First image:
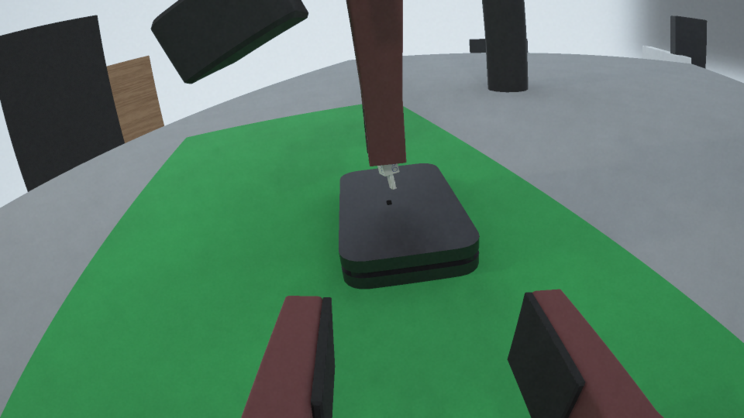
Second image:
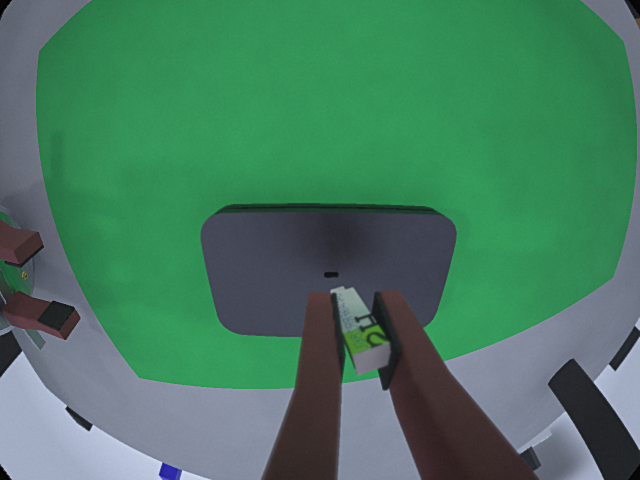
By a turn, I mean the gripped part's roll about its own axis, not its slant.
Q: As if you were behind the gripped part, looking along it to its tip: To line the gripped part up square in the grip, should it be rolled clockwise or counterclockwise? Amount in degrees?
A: clockwise, 15 degrees

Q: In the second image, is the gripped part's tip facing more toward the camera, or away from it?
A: away

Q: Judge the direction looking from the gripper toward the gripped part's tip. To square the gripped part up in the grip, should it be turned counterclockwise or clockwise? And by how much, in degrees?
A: clockwise, 15 degrees

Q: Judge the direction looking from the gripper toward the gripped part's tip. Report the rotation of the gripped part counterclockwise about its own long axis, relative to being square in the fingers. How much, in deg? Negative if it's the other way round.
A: 15
